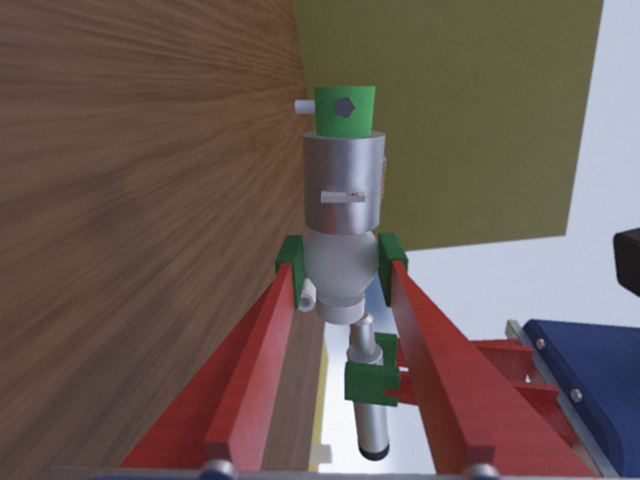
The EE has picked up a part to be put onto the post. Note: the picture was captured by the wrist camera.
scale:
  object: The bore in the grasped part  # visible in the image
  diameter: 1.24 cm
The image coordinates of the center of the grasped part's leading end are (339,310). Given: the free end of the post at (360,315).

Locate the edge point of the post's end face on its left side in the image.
(352,315)
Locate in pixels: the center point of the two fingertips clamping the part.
(340,254)
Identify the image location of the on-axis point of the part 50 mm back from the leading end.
(341,204)
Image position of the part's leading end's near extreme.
(340,325)
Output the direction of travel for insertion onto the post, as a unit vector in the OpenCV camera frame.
[0.13, 0.93, 0.35]
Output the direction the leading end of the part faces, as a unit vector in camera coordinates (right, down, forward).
[0.01, 0.91, 0.42]
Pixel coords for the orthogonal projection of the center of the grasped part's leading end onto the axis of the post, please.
(358,293)
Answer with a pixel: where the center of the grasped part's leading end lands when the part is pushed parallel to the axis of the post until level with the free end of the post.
(342,332)
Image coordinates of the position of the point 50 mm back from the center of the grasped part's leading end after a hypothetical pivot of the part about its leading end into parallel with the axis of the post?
(326,203)
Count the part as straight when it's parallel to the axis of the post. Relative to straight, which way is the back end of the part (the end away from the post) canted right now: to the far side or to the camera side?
Camera side
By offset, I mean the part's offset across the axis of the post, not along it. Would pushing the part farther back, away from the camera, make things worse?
No
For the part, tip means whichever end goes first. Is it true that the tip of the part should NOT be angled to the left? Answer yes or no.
yes
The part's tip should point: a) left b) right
b
